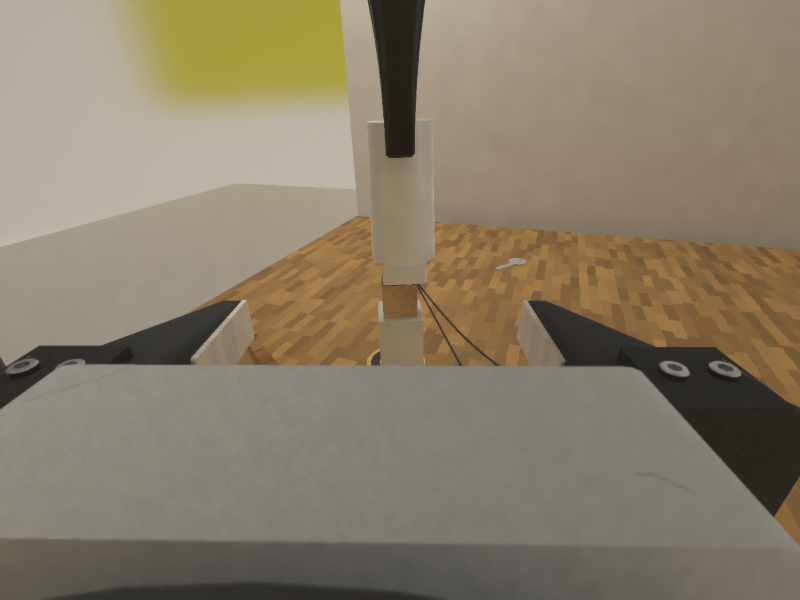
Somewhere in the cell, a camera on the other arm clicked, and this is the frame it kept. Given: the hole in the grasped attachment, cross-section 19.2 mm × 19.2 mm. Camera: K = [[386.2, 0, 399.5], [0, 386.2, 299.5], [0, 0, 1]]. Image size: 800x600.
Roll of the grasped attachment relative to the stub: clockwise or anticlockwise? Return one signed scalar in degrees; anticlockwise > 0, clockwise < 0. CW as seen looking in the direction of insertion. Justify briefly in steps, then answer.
Across its leading end, its midline runs from (383, 276) to (425, 274)
Matched to the stub, that would run from (383, 276) to (425, 274)
So it's rolled about 0°
Answer: 0

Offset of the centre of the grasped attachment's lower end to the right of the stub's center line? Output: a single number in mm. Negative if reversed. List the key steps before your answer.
Leading end at (404, 275), stub at (398, 278)
Gap along the axis ≈ 1.2 mm
Pushed straight on, it lands at (404, 277)
Its miss has a component of 5.7 px to the right
Scale that way ≈ 1.84 px/mm
Offset = 5.7 / 1.84 = 3.1 mm
Answer: 3.1

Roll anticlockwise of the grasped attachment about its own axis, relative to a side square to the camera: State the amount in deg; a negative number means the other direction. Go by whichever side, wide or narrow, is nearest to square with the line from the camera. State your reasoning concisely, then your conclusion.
Across its leading end, its midline runs from (383, 276) to (425, 274)
Square to the camera, that would run from (383, 276) to (425, 275)
So it's rolled about 2° anticlockwise
Answer: 2

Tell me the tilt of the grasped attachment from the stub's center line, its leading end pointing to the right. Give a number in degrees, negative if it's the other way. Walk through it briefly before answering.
Leading end at (404, 275)
50 mm back along its center line: (401, 181)
If it were straight, that would be at (401, 181)
The difference has a component of 0.0 px to the left
At about 2.07 px/mm, that's 0.0 / 2.07 = 0.0 mm
Its rear end leans asin(0.0 / 50) = 0° that way
Answer: 0
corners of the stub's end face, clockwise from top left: (381, 272), (414, 270), (417, 284), (381, 286)
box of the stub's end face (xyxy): [381, 270, 417, 286]
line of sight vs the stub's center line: 66°
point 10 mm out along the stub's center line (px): (397, 261)
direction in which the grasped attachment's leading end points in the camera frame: [0.03, 0.89, 0.46]
